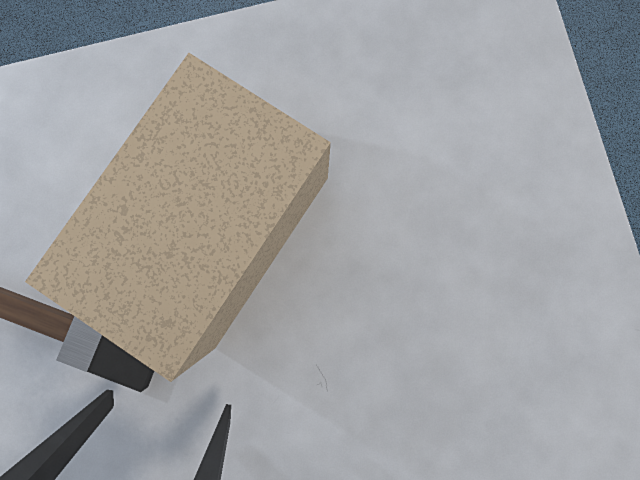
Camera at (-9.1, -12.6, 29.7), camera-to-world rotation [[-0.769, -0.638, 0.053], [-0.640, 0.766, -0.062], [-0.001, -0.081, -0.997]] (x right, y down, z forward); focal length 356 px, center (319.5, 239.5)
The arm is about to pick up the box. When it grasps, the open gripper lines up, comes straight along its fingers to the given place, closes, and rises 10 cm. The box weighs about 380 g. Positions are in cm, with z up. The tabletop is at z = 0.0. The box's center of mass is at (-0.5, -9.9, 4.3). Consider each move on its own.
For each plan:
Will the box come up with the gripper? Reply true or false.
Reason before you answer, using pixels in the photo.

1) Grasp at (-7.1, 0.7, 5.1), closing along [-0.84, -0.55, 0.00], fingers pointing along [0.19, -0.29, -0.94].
Open fingertips: (113, 397) and (226, 411)
Their height above the table: 5.1 cm
Way in: clear.
Between the pads: nothing. They close 2.2 cm to the side of it.
Answer: false

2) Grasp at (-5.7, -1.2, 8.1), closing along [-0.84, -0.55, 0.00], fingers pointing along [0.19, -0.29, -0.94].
Open fingertips: (87, 374) and (215, 389)
Their height above the table: 8.1 cm
Way in: clear.
The fingers overlap it by 0.4 cm from their tips.
They meet a corner or a slope.
That's too steep for friction to hold.
Answer: false
